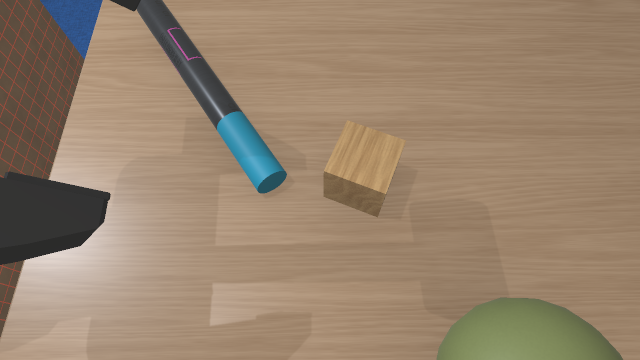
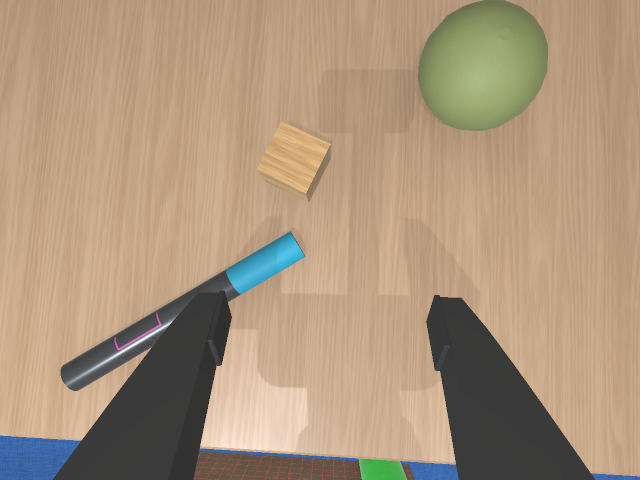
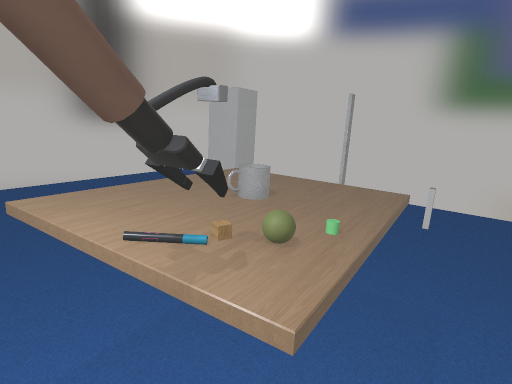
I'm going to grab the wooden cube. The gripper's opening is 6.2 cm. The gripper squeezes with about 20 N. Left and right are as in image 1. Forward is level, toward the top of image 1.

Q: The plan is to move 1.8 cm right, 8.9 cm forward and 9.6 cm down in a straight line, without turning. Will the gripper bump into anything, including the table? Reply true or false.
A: true
